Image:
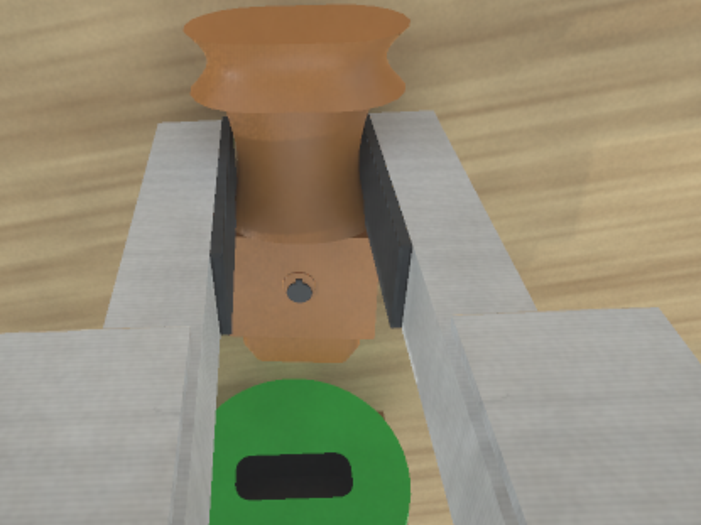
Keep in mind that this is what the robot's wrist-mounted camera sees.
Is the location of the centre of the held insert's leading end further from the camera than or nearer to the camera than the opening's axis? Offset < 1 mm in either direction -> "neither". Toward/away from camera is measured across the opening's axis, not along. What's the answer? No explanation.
further
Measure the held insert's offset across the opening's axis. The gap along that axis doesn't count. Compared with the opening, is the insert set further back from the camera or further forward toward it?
Further back
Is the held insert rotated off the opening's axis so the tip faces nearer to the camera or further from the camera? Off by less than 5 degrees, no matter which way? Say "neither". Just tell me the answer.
neither
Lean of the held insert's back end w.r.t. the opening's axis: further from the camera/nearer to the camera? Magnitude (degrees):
further, 1 degree
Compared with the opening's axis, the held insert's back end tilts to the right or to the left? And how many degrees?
0 degrees
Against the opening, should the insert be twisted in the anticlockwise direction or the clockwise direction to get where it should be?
anticlockwise
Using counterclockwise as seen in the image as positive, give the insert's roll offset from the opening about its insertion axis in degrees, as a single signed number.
-5
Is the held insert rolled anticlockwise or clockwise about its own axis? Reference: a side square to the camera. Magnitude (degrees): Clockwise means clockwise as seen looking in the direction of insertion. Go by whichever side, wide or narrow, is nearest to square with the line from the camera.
clockwise, 2 degrees
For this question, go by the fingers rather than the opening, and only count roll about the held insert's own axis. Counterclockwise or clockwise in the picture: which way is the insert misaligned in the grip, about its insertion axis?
clockwise
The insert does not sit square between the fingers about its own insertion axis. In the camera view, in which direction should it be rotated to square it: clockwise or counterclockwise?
Counterclockwise
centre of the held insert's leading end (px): [301, 349]
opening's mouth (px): [293, 475]
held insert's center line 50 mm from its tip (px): [296, 114]
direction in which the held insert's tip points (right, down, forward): [0.05, 0.88, 0.48]
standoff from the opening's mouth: 25.0 mm
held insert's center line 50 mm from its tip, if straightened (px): [297, 117]
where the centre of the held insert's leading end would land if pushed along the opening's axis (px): [303, 431]
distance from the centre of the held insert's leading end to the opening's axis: 10.4 mm
